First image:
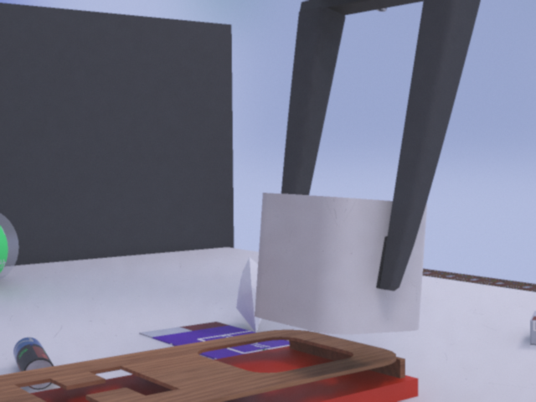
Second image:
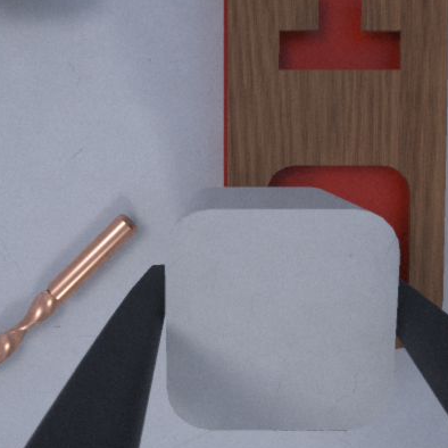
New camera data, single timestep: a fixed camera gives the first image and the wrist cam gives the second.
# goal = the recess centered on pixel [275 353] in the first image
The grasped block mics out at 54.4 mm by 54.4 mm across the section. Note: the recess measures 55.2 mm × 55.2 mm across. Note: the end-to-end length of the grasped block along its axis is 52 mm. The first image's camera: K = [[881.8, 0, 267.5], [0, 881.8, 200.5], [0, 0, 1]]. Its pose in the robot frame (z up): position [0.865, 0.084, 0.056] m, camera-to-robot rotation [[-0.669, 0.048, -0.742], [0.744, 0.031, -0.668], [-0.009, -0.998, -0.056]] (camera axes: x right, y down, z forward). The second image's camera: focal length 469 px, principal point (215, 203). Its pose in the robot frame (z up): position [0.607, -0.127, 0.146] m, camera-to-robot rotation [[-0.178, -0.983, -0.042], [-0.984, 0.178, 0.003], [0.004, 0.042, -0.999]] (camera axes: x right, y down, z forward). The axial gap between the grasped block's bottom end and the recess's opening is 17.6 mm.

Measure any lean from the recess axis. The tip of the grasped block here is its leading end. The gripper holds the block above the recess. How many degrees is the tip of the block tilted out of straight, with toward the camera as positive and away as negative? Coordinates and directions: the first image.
+3°
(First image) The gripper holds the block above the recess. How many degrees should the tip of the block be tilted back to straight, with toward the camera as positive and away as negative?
-3°
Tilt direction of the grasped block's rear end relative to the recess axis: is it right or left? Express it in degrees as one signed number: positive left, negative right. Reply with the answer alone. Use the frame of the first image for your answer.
-4
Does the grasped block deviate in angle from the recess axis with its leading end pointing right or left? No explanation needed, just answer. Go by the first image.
Left
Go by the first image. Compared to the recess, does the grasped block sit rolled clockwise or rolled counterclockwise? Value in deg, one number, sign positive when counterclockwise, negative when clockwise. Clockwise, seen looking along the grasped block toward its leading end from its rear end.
0
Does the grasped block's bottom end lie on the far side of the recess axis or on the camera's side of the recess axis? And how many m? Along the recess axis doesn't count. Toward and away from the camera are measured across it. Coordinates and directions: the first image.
0.0192 m to the camera's side
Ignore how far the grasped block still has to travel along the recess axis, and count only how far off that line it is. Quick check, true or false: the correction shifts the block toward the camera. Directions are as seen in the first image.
False
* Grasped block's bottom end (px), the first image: (335, 322)
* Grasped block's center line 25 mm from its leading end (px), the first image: (339, 262)
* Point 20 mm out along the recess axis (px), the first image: (274, 308)
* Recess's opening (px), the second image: (338, 237)
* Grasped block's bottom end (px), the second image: (260, 265)
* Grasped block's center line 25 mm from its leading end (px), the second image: (268, 288)
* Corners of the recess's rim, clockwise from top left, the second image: (266, 165), (411, 165), (408, 309), (265, 309)
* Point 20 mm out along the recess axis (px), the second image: (353, 244)
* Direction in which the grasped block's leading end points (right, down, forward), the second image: [0.00, -0.13, 0.99]
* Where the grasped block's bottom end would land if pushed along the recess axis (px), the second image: (255, 257)
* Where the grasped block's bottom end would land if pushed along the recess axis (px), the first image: (336, 363)
